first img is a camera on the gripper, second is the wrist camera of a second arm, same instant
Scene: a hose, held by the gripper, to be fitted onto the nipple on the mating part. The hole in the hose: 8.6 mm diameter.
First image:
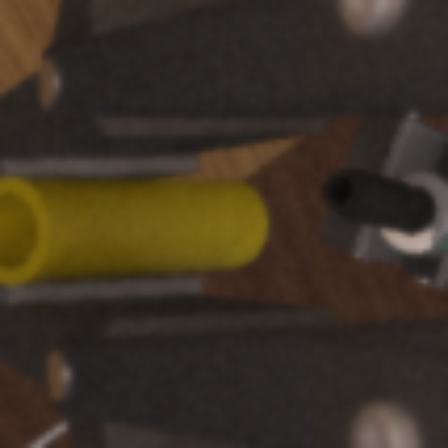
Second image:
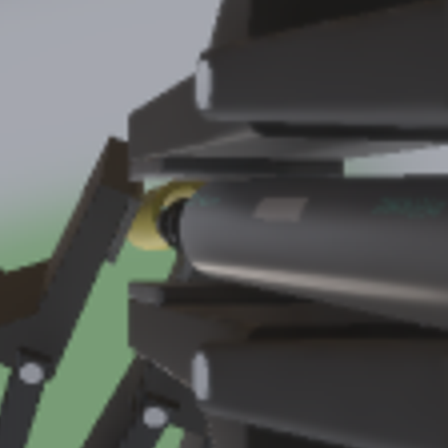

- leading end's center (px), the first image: (230, 223)
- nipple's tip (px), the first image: (341, 191)
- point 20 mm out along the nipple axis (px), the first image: (268, 170)
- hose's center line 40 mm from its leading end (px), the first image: (35, 230)
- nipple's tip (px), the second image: (176, 224)
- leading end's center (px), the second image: (186, 212)
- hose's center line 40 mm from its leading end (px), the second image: (153, 220)
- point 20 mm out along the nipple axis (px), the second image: (142, 220)
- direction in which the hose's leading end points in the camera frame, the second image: [0.15, -0.01, -0.99]
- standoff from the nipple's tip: 22.2 mm
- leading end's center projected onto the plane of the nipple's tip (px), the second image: (228, 215)
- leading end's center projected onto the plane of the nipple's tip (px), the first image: (314, 241)

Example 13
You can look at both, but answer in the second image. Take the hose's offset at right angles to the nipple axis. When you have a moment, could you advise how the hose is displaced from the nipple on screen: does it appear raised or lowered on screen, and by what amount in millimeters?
Raised, 1.9 mm

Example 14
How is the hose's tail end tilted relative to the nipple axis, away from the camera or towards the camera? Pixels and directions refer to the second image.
away

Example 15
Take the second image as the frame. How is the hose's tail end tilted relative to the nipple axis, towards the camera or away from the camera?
away

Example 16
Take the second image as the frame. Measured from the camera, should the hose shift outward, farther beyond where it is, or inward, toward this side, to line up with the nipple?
Inward

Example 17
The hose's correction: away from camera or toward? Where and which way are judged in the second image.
Toward the camera.

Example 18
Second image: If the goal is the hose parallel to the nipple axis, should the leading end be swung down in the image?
yes

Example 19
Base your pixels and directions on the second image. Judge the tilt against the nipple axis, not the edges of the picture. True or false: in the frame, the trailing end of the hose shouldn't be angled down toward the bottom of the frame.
True

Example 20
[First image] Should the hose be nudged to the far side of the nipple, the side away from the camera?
No

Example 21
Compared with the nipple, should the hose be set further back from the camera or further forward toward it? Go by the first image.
Further forward

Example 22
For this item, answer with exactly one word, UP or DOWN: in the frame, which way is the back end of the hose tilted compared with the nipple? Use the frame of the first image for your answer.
DOWN

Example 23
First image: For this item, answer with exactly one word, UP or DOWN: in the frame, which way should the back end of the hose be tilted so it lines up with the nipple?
UP
